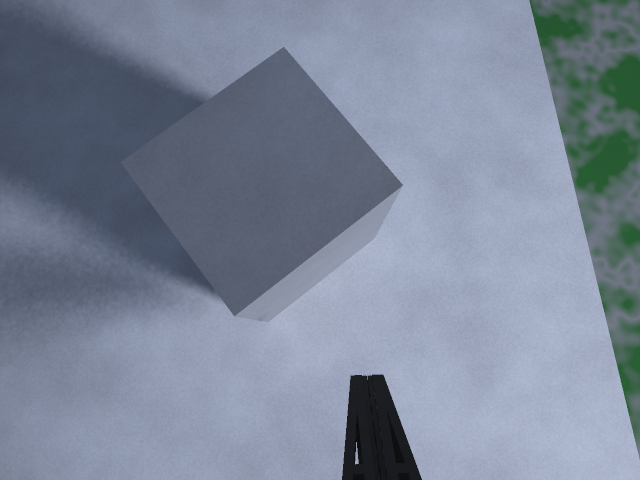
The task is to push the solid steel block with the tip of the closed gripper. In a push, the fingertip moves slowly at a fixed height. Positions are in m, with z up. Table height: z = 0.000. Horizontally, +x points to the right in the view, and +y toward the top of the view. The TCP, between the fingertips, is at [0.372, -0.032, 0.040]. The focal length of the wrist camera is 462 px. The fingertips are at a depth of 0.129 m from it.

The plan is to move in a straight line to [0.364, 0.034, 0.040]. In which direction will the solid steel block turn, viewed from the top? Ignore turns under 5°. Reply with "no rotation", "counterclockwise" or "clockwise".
counterclockwise

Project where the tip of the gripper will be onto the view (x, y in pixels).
[338, 165]

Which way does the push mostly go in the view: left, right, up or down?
up

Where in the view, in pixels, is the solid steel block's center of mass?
[274, 208]

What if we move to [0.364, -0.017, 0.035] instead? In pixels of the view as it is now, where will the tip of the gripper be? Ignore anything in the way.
[337, 332]
